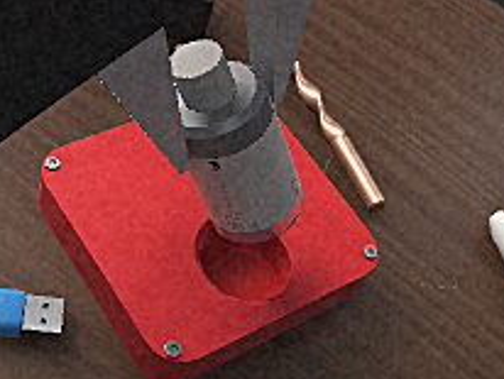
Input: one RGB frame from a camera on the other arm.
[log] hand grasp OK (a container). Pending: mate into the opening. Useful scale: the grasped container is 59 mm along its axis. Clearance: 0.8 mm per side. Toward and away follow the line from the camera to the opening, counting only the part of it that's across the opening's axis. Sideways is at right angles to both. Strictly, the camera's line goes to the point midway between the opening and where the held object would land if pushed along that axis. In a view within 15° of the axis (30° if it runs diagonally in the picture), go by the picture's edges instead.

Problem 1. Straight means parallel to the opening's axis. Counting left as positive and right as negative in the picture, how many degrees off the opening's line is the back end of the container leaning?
29.9°
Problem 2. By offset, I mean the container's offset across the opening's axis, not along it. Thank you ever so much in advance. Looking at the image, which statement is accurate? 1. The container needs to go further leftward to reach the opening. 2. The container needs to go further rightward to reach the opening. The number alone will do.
2
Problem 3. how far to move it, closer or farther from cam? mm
closer, 3.8 mm
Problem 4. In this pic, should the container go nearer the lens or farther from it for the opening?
Nearer
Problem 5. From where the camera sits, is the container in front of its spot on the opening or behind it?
behind
